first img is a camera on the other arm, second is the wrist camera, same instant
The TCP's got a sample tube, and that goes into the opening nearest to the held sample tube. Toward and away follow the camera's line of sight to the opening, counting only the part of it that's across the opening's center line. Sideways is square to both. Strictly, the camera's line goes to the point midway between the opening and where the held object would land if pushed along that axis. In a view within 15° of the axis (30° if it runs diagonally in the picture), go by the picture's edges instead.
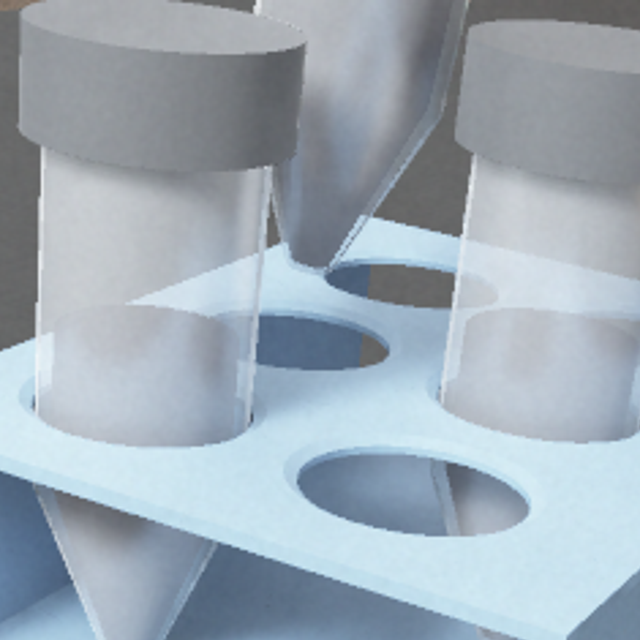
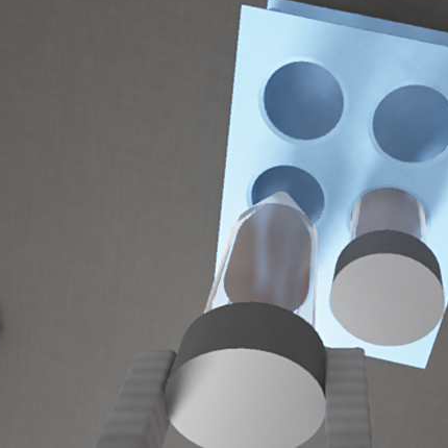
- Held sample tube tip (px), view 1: x=308, y=264
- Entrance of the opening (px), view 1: x=292, y=332
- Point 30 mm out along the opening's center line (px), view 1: x=314, y=105
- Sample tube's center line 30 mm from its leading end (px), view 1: x=354, y=41
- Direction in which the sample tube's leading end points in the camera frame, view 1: [-0.18, 0.79, 0.59]
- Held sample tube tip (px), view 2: x=281, y=199
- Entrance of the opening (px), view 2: x=287, y=200
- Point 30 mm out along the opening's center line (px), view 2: x=266, y=246
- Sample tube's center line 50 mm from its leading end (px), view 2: x=263, y=304
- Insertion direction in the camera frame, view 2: [0.11, -0.39, 0.92]
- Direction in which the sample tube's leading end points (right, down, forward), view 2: [-0.01, -0.45, 0.90]
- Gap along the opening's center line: 8.3 mm
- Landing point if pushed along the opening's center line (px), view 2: x=286, y=189
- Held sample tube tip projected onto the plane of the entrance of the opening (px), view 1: x=303, y=324
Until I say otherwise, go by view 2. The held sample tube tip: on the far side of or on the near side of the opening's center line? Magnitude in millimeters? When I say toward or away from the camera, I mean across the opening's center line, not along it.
Near side, 4.2 mm
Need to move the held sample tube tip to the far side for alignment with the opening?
Yes
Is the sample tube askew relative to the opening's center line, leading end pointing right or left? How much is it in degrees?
Left, 8°
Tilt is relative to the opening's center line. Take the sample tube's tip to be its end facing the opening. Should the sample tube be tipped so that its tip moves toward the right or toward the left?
Its tip should move toward the right.
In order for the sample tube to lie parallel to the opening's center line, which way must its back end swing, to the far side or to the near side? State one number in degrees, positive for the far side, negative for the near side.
-1
